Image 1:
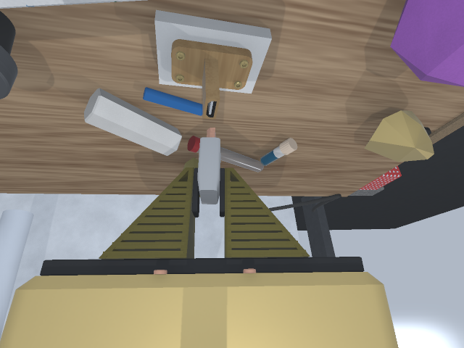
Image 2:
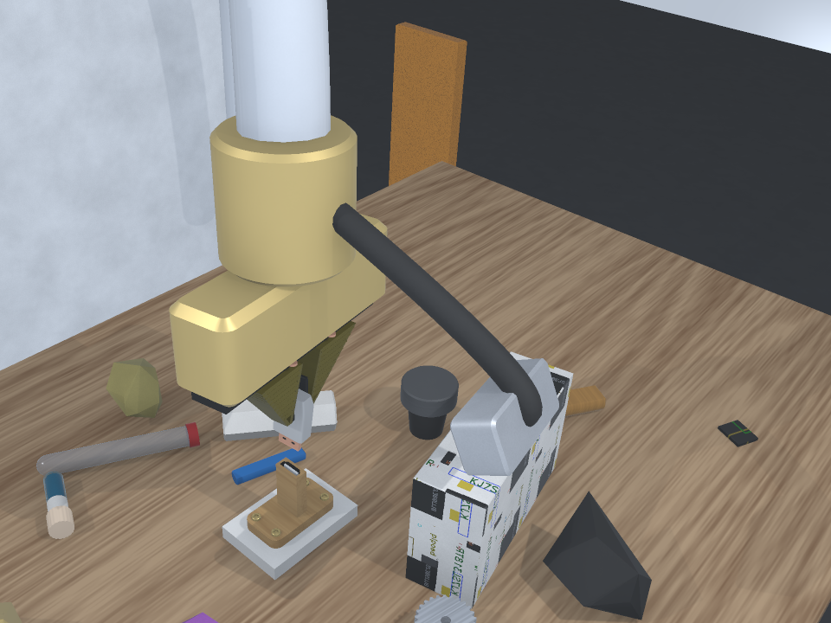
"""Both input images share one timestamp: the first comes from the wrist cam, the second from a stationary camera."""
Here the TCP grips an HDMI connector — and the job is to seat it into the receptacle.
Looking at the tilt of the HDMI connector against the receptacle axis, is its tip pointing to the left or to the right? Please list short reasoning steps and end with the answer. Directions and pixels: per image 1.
Tip at (211, 135)
30 mm back along its center line: (209, 182)
If it were straight, that would be at (213, 184)
The difference has a component of 3.5 px to the left
At about 2.0 px/mm, that's 3.5 / 2.0 = 1.8 mm
Its back end leans asin(1.8 / 30) = 3° that way, so its tip points to the right
Answer: Right
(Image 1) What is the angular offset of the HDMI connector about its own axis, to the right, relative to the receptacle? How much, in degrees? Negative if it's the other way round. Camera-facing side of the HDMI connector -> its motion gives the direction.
-10
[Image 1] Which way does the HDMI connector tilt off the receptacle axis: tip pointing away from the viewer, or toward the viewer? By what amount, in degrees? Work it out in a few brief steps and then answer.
Tip at (211, 135)
30 mm back along its center line: (209, 182)
If it were straight, that would be at (213, 184)
The difference has a component of 1.6 px toward the viewer
At about 0.81 px/mm, that's 1.6 / 0.81 = 2.0 mm
Its back end leans asin(2.0 / 30) = 4° that way, so its tip points away from the viewer
Answer: 4 deg away
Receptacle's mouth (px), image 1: (210, 109)
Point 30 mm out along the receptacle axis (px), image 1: (212, 153)
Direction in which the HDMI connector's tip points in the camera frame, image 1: [-0.01, -0.87, 0.50]
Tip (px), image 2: (290, 444)
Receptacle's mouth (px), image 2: (291, 467)
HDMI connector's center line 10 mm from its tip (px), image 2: (291, 431)
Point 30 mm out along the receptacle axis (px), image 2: (289, 429)
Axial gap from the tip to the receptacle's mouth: 18.5 mm
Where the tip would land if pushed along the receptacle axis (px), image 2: (291, 467)
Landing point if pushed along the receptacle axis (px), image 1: (210, 109)
